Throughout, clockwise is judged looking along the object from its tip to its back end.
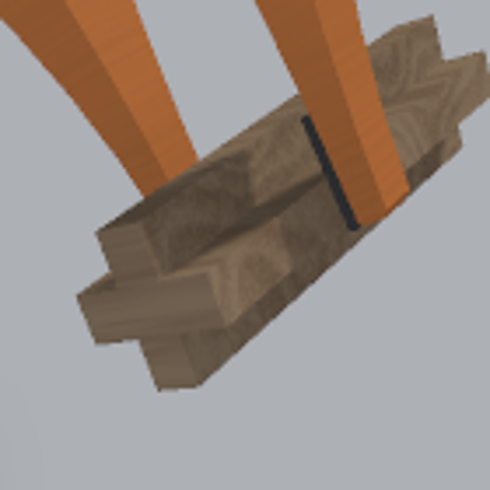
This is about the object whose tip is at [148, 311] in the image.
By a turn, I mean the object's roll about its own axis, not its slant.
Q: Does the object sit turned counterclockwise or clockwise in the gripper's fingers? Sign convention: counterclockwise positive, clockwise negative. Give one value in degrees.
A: -9
